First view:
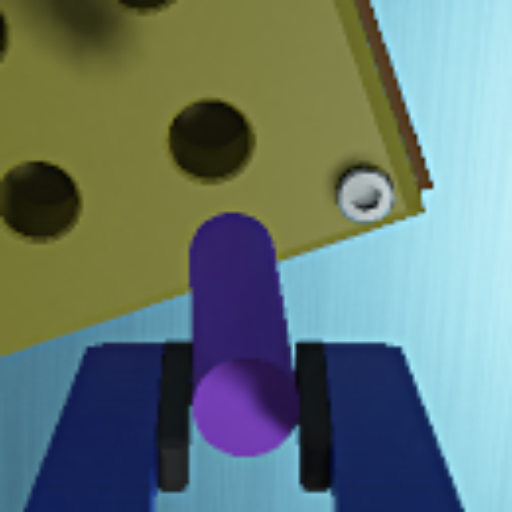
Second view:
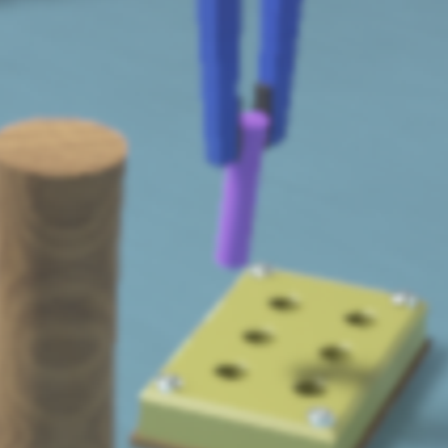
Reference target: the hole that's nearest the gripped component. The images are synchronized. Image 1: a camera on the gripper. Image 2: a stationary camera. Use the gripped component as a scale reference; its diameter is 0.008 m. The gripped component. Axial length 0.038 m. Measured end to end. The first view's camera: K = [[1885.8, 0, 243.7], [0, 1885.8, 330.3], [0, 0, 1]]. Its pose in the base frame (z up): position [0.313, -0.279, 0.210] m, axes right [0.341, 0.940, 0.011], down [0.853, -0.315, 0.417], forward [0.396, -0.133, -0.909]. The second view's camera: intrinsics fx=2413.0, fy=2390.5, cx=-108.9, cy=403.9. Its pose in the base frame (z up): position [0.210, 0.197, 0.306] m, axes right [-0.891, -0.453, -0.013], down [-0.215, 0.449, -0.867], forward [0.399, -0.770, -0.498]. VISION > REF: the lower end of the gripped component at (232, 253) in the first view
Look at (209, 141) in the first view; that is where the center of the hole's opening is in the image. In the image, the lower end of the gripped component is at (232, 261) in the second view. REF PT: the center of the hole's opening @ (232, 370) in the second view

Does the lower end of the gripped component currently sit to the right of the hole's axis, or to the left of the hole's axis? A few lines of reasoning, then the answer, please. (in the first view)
Tip at (232, 253), hole at (209, 141)
Gap along the axis ≈ 31.1 mm
Pushed straight in, it lands at (230, 144)
Its miss has a component of 21.1 px to the right
Scale that way ≈ 9.24 px/mm
Offset = 21.1 / 9.24 = 2.3 mm
=> Right

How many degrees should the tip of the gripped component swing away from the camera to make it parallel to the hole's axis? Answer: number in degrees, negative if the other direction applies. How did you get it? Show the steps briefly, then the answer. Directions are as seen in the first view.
If it were straight, the gripped component would be seen about 22° from end-on
It's seen about 17° from end-on
Its back end leans 22 - 17 = 5° nearer to the camera, so its tip points further from the camera
=> -5

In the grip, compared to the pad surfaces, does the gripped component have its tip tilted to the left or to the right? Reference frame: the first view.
Left

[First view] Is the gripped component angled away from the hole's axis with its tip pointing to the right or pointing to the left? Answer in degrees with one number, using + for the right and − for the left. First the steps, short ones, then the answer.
Tip at (232, 253)
30 mm back along its center line: (242, 368)
If it were straight, that would be at (234, 398)
The difference has a component of 8.4 px to the right
At about 12.72 px/mm, that's 8.4 / 12.72 = 0.7 mm
Its back end leans asin(0.7 / 30) = 1° that way, so its tip points to the left
=> -1

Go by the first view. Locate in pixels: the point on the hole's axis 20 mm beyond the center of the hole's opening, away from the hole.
(208, 207)

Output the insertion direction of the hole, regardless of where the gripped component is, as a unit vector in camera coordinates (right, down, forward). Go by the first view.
[-0.01, -0.42, 0.91]

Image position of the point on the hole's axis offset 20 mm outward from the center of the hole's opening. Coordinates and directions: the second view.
(237, 299)

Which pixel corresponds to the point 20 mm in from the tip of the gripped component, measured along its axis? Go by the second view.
(241, 188)

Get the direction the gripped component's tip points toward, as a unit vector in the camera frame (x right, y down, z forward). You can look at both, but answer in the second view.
[-0.03, 0.83, 0.56]

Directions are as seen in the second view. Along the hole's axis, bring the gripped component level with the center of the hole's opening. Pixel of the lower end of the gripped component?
(225, 373)
